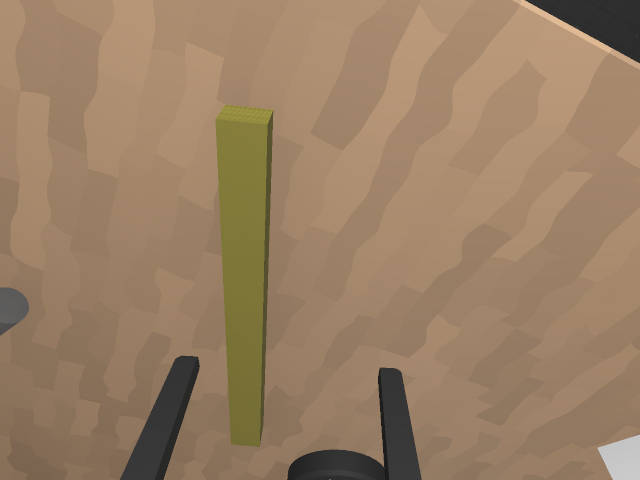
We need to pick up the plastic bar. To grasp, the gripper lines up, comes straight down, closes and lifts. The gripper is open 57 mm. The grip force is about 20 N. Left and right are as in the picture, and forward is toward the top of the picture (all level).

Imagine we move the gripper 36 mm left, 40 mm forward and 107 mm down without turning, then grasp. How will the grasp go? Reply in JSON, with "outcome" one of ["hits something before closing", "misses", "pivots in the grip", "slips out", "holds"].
{"outcome": "holds"}

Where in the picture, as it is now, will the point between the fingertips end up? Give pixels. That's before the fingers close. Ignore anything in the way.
[232, 121]

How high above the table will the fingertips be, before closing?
4 mm
